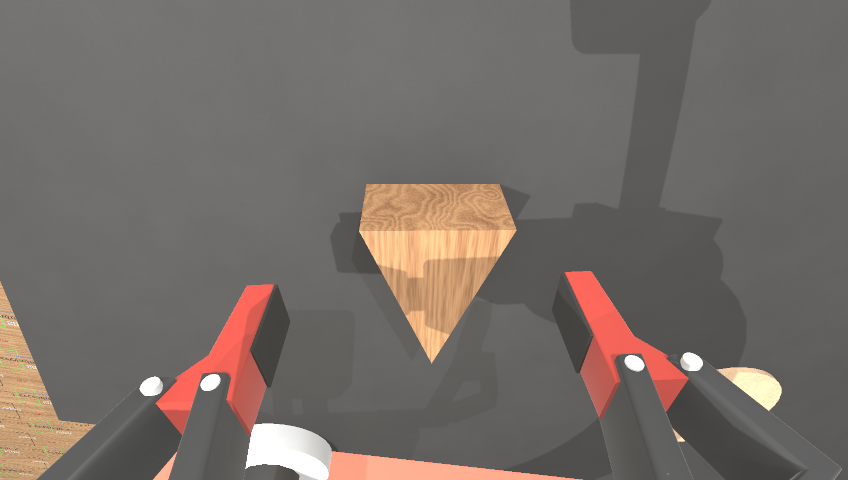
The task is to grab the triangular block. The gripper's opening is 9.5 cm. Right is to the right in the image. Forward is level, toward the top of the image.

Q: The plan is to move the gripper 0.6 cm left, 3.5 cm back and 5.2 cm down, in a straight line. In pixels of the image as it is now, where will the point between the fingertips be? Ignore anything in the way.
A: (405, 270)

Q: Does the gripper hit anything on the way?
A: No.
